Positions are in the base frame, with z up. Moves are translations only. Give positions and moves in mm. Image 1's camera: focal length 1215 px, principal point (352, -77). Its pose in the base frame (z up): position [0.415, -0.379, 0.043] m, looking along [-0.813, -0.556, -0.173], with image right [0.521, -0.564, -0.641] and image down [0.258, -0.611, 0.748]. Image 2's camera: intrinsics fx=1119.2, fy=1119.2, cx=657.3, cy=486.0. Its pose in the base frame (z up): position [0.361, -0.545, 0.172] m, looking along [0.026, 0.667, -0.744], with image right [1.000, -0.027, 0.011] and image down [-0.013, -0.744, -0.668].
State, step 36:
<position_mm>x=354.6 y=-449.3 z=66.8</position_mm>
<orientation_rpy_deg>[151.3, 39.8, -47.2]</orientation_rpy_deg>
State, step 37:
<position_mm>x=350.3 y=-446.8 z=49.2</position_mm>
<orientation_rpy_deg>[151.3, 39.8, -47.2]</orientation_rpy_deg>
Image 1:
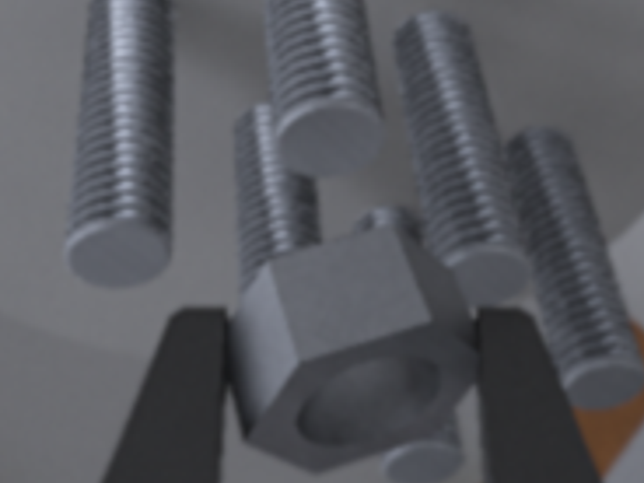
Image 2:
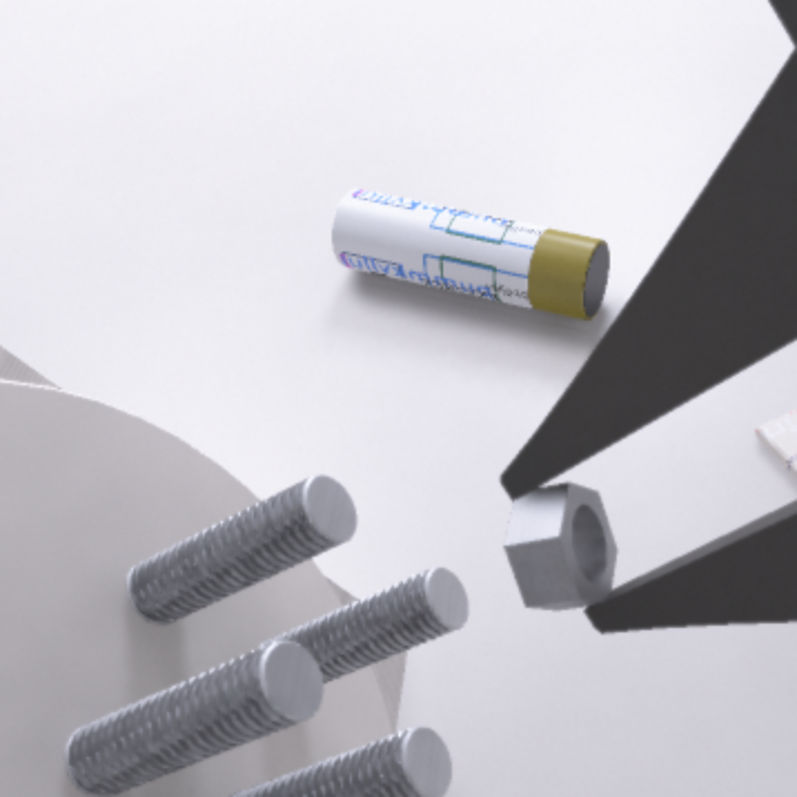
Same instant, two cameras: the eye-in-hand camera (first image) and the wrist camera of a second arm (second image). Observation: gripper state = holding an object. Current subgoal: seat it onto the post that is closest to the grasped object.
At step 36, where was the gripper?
x=354.6 y=-449.3 z=66.8
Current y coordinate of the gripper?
-446.8
